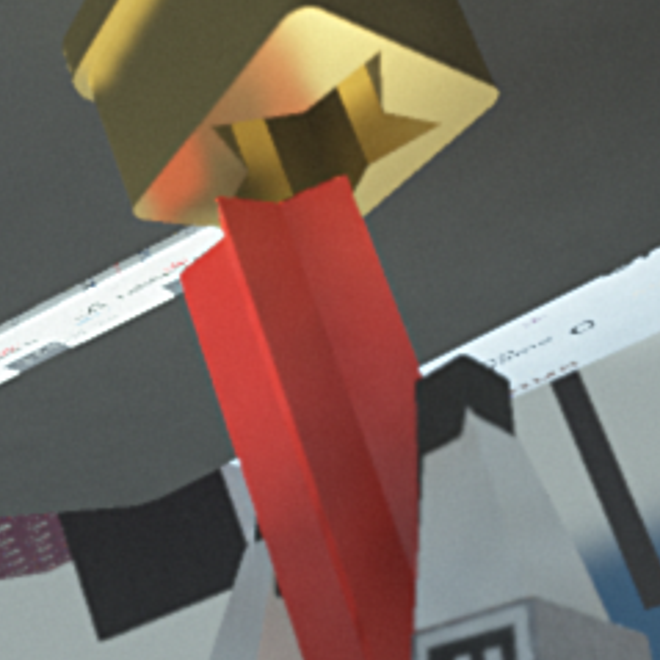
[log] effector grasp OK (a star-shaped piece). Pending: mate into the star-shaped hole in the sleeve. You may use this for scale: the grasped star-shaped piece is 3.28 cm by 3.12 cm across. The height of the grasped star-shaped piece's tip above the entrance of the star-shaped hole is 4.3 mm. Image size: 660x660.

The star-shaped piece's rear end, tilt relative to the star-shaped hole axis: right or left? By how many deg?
Left, 1°
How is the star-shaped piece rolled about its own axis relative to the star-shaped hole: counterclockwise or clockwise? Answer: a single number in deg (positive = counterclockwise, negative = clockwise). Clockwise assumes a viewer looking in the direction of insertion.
-22
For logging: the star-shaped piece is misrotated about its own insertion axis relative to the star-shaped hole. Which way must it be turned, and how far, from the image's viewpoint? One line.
counterclockwise 22 degrees
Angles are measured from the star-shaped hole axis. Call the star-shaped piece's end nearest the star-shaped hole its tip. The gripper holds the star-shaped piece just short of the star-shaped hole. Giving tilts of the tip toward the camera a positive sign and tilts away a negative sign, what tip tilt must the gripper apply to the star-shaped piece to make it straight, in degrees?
+4°
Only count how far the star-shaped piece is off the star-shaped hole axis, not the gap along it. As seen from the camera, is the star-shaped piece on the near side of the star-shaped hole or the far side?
far
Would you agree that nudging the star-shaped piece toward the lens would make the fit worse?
No
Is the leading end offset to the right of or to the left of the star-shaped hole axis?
Left
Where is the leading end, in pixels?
(273, 233)
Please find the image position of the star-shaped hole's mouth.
(320, 153)
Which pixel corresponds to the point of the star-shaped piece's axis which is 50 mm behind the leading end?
(371, 512)
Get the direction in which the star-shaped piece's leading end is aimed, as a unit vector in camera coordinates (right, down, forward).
[-0.33, -0.92, 0.19]
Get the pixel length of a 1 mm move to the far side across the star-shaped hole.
3.6
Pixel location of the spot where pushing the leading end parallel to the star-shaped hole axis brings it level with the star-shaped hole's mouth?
(264, 210)
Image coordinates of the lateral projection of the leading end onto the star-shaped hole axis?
(329, 177)
